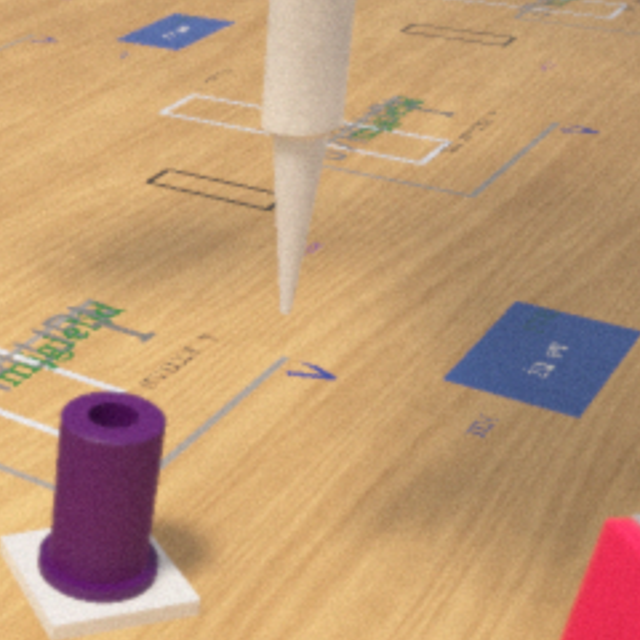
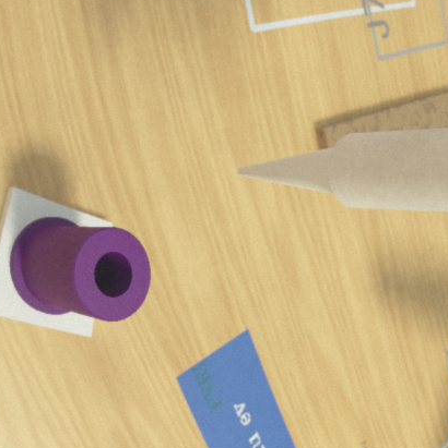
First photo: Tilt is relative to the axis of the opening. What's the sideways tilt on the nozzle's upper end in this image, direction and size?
Left, 5°

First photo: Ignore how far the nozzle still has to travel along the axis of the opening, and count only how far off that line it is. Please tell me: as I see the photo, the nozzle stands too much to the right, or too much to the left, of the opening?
Too much to the right

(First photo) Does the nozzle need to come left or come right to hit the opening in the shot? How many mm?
Left, 25 mm
